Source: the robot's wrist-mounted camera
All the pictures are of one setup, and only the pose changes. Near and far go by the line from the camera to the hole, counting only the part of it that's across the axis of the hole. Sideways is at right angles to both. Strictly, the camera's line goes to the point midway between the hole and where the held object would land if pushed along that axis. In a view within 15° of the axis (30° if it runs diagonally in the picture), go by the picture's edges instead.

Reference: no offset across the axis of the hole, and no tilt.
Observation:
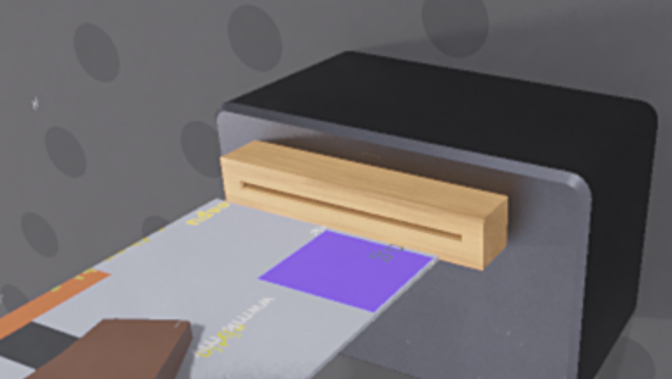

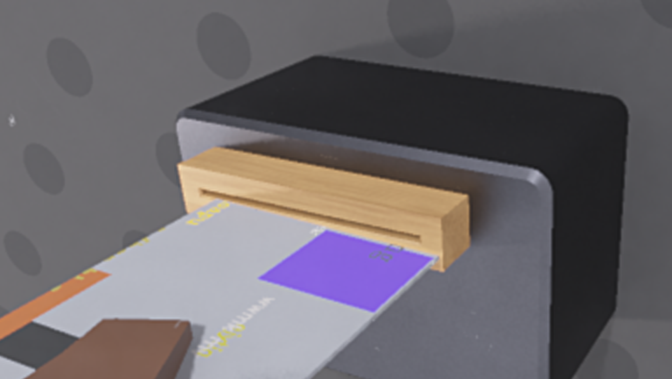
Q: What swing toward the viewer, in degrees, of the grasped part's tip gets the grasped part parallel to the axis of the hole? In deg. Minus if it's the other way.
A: 0
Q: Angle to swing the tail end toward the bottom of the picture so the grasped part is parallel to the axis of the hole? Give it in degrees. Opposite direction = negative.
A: 0
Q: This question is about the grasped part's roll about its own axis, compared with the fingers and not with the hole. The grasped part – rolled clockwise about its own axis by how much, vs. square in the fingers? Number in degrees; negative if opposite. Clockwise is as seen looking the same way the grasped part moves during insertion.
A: 0
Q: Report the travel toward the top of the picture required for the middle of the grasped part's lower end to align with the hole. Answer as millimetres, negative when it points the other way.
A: 4.1
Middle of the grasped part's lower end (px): (322, 227)
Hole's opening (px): (303, 215)

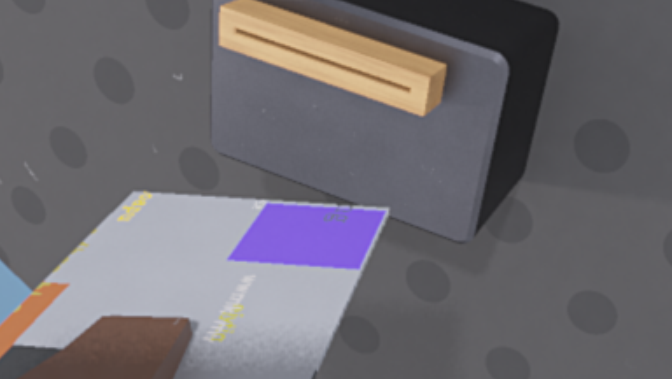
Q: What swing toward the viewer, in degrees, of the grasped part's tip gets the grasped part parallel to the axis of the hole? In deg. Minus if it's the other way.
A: 9
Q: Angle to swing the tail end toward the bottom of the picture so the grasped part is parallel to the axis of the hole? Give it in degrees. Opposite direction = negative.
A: -10
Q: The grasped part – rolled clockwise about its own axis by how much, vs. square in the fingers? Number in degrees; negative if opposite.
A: -1
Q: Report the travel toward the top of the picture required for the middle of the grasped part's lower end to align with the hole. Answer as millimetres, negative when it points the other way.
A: 19.7
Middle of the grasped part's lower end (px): (260, 201)
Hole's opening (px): (320, 60)

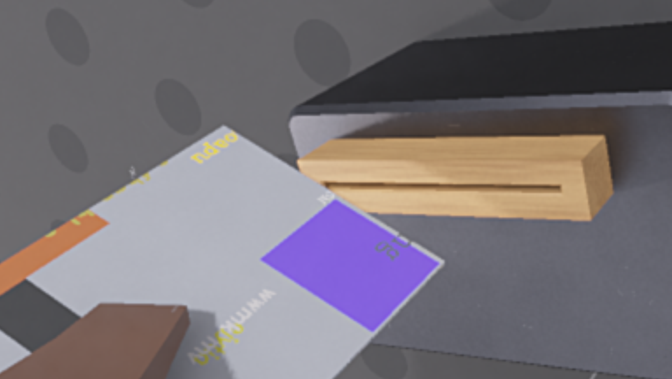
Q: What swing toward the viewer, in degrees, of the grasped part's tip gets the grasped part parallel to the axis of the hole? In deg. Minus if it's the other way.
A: -6
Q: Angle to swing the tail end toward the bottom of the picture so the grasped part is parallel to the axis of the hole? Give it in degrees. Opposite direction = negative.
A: -2
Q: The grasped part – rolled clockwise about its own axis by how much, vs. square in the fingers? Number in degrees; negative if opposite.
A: 19
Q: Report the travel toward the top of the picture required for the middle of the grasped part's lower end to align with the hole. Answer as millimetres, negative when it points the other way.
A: -11.1
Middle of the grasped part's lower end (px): (331, 192)
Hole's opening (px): (432, 188)

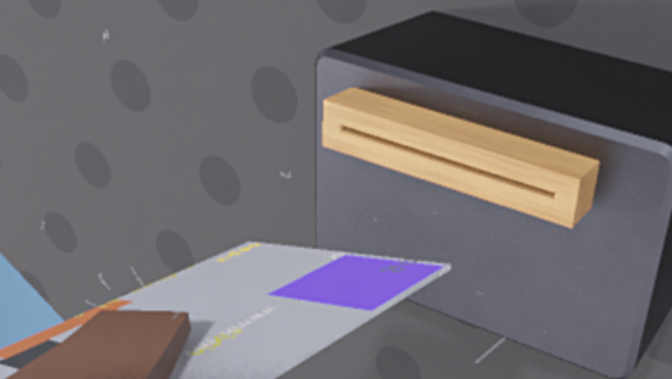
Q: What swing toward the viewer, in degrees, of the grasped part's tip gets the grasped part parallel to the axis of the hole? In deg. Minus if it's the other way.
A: -2
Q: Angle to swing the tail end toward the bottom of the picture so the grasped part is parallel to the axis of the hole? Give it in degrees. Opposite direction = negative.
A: 6
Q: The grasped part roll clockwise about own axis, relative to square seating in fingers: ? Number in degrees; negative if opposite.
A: -12
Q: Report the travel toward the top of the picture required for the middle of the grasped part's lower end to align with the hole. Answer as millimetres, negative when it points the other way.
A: 4.3
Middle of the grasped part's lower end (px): (342, 253)
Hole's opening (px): (442, 161)

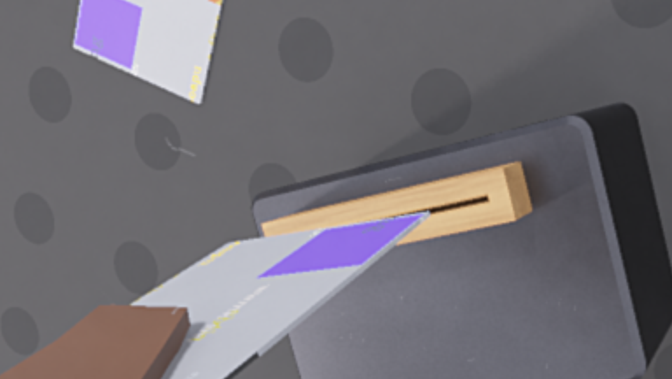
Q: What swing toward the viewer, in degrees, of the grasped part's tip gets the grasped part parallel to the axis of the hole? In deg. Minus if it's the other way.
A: -10
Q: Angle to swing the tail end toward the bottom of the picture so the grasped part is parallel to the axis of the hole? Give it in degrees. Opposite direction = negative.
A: -11
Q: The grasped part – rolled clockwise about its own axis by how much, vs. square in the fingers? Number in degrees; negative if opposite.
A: -21
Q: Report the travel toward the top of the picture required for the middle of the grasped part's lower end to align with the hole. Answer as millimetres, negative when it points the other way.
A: -2.9
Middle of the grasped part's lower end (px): (322, 230)
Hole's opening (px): (381, 222)

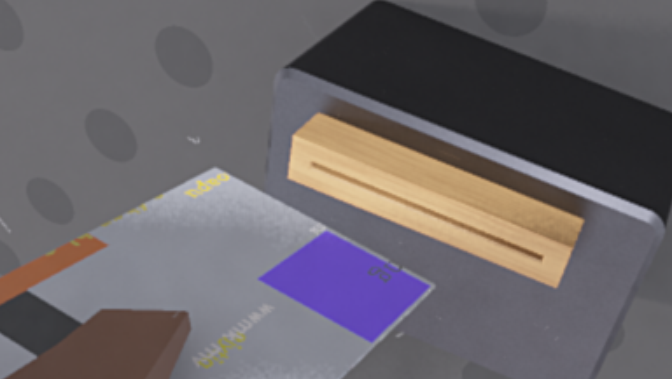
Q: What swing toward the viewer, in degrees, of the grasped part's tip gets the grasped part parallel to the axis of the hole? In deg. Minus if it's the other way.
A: 0
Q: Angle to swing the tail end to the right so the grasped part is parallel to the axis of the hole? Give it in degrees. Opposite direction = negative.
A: 10
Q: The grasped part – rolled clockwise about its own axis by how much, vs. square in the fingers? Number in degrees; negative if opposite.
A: 15
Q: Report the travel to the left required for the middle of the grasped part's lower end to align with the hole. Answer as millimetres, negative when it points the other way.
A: -15.0
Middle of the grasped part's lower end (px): (322, 225)
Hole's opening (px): (425, 212)

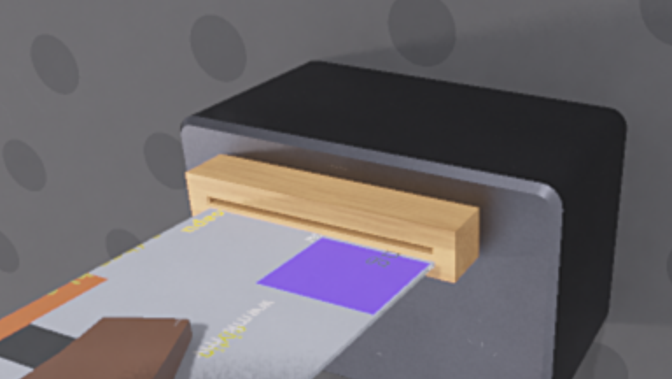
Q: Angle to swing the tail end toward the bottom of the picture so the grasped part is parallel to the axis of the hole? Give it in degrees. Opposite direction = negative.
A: 2
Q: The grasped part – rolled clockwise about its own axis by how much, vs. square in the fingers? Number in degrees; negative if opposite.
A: 0
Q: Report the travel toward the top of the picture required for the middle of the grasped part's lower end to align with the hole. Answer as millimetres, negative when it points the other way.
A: 1.9
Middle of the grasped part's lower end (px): (317, 235)
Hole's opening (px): (315, 225)
